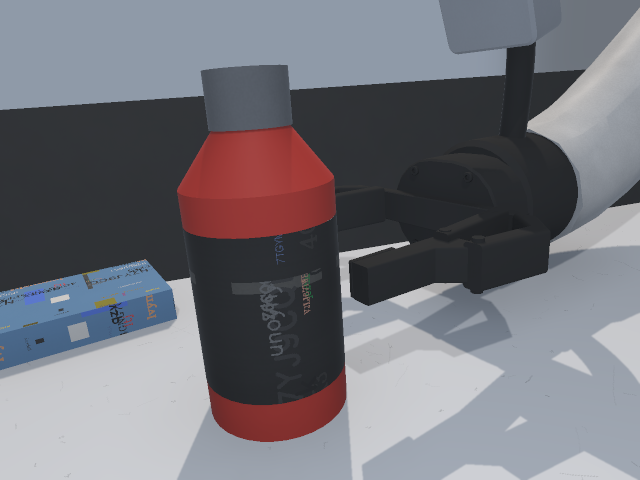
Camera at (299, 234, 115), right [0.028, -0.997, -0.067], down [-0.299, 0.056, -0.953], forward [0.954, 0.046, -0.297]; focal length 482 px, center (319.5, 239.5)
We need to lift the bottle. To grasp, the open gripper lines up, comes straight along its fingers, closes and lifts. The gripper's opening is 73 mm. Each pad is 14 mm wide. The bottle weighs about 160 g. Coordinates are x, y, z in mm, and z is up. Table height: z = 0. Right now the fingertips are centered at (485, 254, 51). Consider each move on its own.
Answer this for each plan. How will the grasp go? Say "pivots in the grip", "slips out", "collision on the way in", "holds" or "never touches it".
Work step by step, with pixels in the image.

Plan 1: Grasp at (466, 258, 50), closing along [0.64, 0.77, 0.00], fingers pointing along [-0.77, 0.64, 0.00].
Open fingertips: (218, 258) and (356, 297)
Their height above the table: 50 mm
Way in: clear.
The fingers overlap it by 23 mm from their tips.
Width at the pads: 52 mm
Once gripped, the pads press on it about 10° from head-on.
Weight: about 160 g
Center of mass: (266, 274)
The pads can hold that.
Answer: holds

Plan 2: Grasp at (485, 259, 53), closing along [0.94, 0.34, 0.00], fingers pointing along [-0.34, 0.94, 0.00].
Open fingertips: (262, 230) and (305, 283)
Their height above the table: 53 mm
Way in: a finger hits the bottle at (332, 296).
Answer: collision on the way in
